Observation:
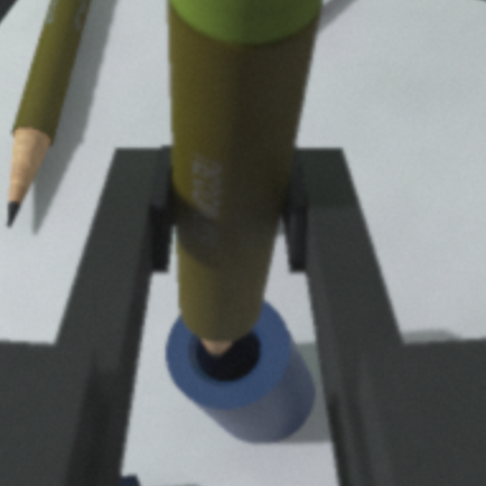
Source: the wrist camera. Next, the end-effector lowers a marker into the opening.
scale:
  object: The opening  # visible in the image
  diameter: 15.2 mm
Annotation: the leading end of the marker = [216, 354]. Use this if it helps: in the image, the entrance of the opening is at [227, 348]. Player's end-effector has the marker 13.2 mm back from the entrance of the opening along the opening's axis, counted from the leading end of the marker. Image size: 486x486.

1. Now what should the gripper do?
Swing the marker's back end 13.8 degrees left, pivoting on its lower end. Move the marker 5 mm up in the image. Then push it straight in.
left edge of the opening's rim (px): [194, 350]
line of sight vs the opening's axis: 20.1 degrees
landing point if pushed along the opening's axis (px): [229, 370]
